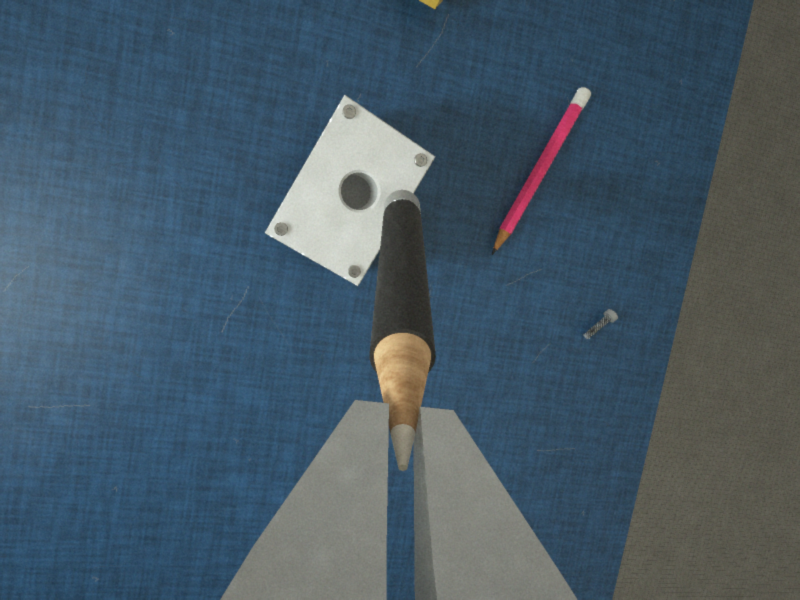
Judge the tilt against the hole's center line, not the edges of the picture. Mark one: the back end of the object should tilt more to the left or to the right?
right
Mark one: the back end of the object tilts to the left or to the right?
left
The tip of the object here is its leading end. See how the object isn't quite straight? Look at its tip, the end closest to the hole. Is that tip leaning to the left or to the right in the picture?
Right
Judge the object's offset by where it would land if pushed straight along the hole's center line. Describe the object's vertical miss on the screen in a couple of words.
Too far down
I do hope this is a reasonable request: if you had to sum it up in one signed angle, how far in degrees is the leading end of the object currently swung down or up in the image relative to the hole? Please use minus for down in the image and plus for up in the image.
+17.6°
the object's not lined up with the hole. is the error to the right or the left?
to the right
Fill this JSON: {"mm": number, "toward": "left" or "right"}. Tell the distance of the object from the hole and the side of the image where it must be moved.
{"mm": 18.2, "toward": "left"}
